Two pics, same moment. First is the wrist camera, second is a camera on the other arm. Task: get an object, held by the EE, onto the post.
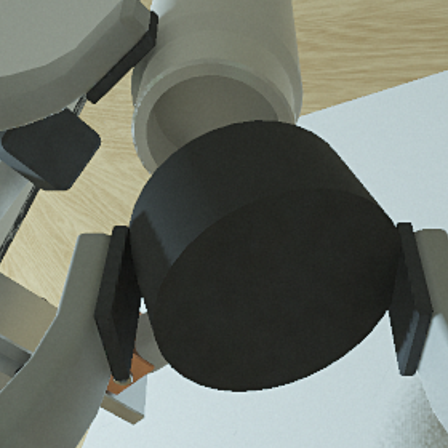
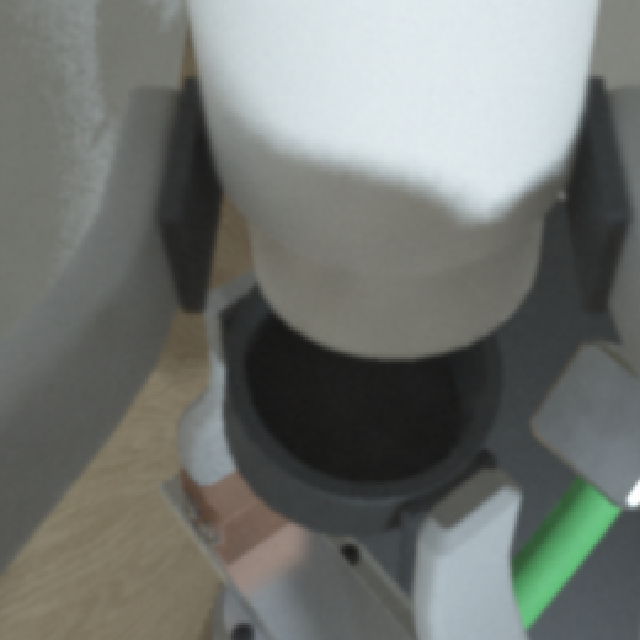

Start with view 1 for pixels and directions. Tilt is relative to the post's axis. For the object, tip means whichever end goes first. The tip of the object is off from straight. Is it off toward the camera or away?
away
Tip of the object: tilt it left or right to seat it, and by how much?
Right by 18°
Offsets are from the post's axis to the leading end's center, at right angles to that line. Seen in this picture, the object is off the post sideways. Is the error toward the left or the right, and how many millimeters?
Toward the right, 6.2 mm
